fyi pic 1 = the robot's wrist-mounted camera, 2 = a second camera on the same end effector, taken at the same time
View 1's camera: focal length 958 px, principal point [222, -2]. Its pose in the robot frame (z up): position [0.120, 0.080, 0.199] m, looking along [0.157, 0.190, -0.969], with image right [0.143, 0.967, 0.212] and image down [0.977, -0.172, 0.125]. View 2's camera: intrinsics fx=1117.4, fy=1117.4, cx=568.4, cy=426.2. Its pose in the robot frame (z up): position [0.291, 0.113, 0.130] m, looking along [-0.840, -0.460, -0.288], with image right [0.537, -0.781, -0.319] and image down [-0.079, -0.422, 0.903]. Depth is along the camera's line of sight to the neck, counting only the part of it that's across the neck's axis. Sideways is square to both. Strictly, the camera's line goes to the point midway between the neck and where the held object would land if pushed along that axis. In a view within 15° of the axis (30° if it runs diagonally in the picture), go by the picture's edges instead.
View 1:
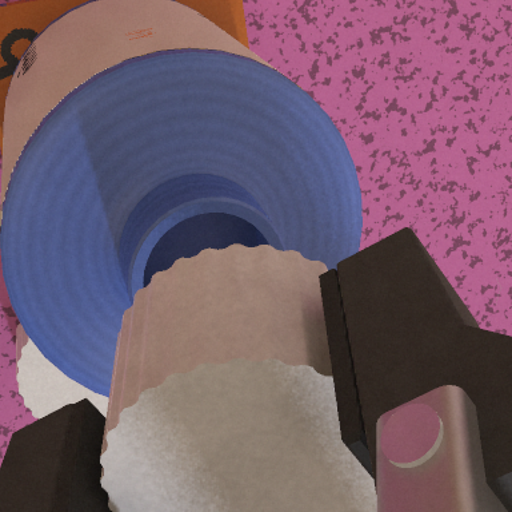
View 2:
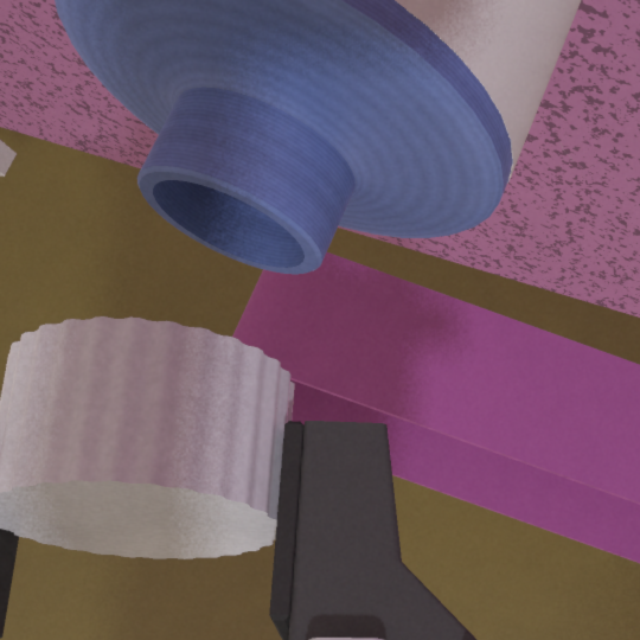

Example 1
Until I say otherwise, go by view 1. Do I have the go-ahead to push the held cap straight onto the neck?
No. Swing the held cap's rear end 17.3 degrees right and 9.5 degrees to the near side, pivoting on its leading end. Then guide it straight on.
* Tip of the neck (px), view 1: [210, 277]
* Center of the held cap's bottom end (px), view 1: [246, 349]
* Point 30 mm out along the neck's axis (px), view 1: [274, 407]
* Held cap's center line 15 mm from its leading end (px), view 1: [249, 468]
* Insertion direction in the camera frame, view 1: [-0.21, -0.12, 0.97]
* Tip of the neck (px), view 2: [229, 226]
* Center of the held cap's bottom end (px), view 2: [156, 376]
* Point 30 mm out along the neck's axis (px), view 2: [107, 483]
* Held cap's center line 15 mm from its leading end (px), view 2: [138, 518]
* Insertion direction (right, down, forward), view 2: [0.32, -0.90, 0.29]
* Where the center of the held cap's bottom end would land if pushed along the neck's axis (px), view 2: [229, 225]
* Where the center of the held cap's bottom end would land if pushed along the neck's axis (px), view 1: [211, 279]
